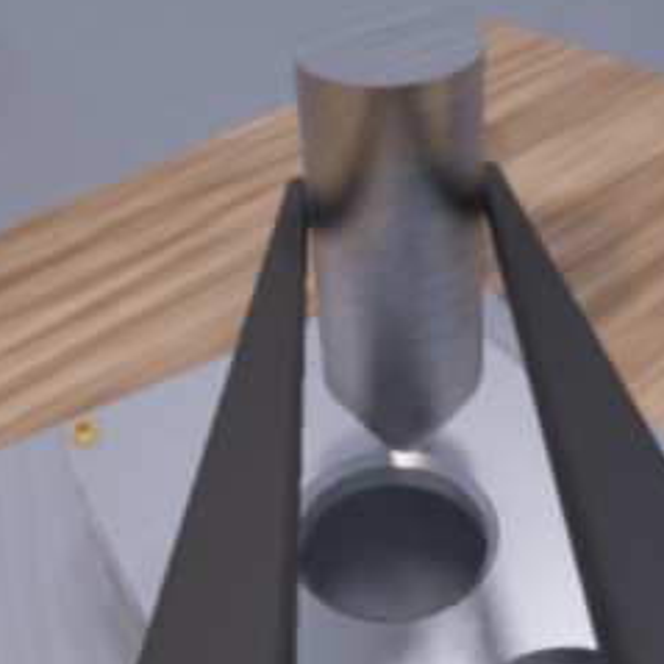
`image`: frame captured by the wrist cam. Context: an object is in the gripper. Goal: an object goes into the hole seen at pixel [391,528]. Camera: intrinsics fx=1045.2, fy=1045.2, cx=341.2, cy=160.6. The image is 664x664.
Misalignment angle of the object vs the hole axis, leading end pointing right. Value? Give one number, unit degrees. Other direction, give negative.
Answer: -1
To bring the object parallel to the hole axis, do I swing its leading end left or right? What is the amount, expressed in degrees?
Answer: Right, 1°
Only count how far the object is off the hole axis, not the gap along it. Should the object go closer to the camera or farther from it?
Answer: Closer
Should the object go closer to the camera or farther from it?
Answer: Closer
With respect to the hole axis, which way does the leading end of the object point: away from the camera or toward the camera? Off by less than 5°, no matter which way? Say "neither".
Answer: neither
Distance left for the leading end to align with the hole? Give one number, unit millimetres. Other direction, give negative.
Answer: 3.9
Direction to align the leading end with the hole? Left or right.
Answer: Left
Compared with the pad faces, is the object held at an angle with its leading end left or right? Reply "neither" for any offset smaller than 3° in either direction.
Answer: neither
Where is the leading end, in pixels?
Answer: [405, 437]
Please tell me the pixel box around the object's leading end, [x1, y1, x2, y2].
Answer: [383, 420, 428, 453]
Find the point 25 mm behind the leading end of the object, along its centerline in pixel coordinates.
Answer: [401, 337]
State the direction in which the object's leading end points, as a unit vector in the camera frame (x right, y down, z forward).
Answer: [0.06, 0.86, 0.50]
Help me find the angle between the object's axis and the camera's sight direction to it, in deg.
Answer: 45°
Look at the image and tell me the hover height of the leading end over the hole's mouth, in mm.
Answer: 1.2 mm
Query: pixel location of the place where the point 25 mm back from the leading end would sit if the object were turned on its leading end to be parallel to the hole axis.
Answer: [399, 335]
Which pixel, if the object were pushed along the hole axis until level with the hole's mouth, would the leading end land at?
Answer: [406, 441]
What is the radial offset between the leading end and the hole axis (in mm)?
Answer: 21.4 mm
